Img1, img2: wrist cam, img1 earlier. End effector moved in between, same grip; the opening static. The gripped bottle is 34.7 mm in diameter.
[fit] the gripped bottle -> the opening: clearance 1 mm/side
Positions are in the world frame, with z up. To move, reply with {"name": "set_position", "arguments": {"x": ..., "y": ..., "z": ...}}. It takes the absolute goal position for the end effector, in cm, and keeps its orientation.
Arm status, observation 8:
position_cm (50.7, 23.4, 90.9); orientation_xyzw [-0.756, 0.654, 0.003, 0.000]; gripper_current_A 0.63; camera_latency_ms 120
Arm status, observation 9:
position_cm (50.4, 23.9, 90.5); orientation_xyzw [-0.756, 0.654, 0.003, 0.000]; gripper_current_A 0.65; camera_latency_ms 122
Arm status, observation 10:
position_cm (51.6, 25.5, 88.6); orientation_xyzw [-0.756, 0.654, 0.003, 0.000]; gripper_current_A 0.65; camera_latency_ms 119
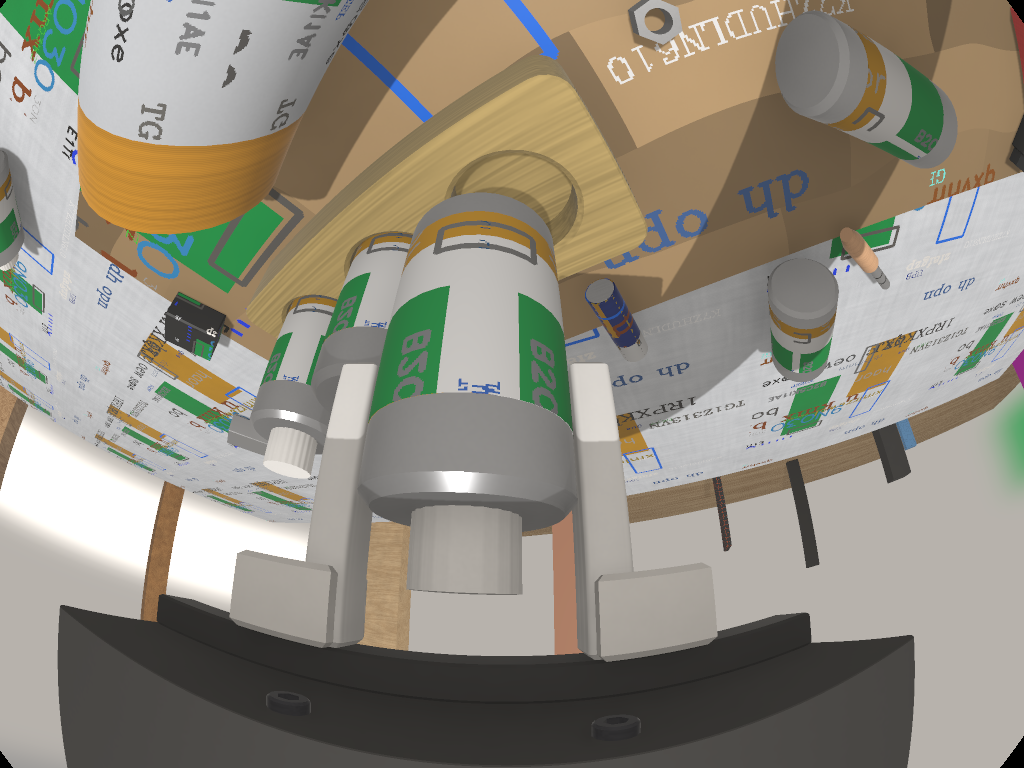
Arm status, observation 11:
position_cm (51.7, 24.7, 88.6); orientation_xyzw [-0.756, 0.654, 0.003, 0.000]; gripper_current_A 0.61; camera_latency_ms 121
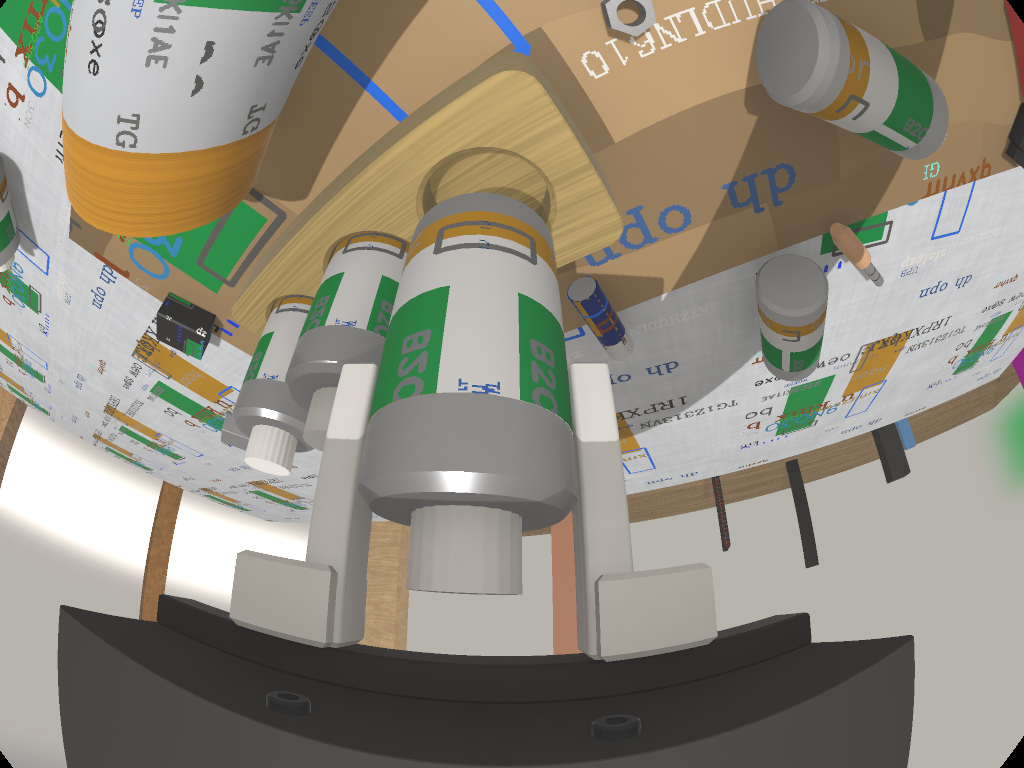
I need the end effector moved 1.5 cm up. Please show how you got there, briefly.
Now at (51.7, 24.7, 88.6)
Move by (0.0, 0.0, 1.5)
x: 51.7 + 0.0 = 51.7
y: 24.7 + 0.0 = 24.7
z: 88.6 + 1.5 = 90.1
Answer: {"name": "set_position", "arguments": {"x": 51.7, "y": 24.7, "z": 90.1}}
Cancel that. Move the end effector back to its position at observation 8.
{"name": "set_position", "arguments": {"x": 50.7, "y": 23.4, "z": 90.9}}
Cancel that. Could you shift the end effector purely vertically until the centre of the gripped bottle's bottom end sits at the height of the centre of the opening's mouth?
{"name": "set_position", "arguments": {"x": 51.7, "y": 24.7, "z": 86.8}}
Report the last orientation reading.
[-0.756, 0.654, 0.003, 0.000]
